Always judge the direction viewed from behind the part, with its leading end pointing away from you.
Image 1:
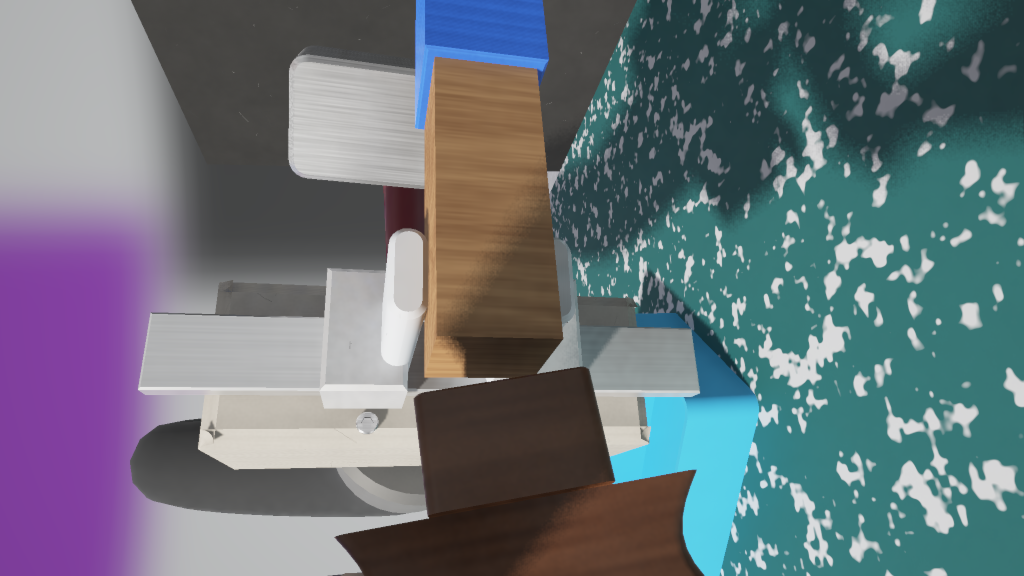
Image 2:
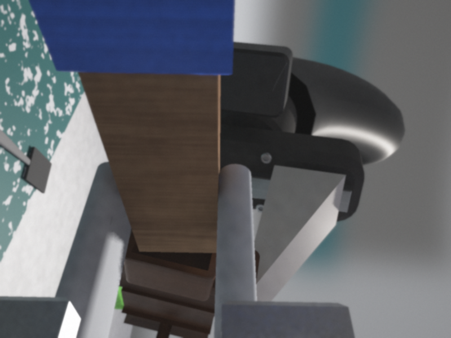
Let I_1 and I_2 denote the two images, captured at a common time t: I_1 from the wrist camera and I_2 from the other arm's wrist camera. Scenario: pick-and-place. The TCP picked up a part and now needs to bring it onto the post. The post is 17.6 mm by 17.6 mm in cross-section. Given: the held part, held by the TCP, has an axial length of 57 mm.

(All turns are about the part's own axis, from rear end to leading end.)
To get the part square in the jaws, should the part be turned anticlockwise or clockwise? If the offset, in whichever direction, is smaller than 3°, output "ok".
ok
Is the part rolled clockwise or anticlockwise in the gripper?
Clockwise
